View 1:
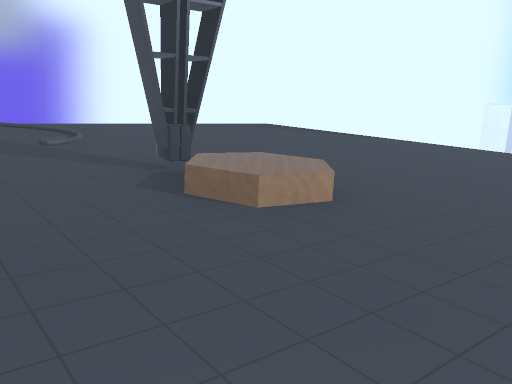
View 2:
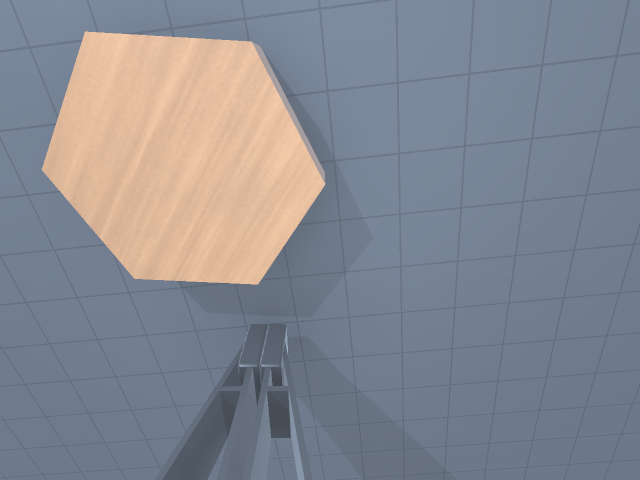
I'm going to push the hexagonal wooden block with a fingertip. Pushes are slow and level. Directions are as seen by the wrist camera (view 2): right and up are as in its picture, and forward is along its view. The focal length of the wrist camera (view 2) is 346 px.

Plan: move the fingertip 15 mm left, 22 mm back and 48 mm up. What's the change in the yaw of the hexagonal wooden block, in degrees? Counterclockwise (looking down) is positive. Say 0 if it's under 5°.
0
